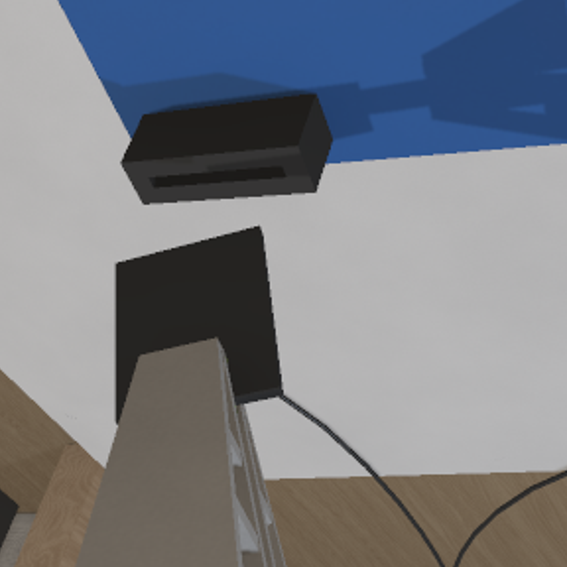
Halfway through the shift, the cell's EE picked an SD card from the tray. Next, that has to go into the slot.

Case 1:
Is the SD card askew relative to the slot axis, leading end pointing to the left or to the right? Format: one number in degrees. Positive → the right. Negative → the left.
-17.6
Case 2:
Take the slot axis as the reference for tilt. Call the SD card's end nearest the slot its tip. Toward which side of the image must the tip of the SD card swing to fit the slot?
Right
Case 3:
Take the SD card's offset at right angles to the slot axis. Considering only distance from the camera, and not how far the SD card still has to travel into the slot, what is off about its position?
It is too far from the camera
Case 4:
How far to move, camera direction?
1.0 mm toward the camera.
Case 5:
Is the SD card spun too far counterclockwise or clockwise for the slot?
Clockwise
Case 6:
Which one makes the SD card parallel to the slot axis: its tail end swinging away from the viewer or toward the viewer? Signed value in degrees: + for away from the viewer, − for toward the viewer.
+9.8
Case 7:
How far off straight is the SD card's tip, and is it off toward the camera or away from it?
9.8°, away from the camera
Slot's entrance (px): (215, 177)
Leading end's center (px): (187, 248)
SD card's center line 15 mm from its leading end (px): (192, 318)
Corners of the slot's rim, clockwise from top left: (148, 177), (281, 165), (286, 177), (153, 187)
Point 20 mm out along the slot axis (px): (179, 267)
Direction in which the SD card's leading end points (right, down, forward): [0.03, -0.76, 0.65]
